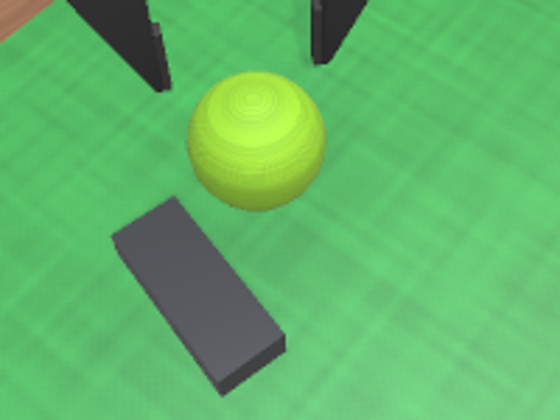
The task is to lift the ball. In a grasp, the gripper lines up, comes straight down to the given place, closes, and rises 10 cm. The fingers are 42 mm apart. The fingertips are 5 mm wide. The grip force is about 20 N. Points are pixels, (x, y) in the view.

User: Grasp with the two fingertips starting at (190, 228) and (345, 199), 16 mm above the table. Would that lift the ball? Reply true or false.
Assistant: false
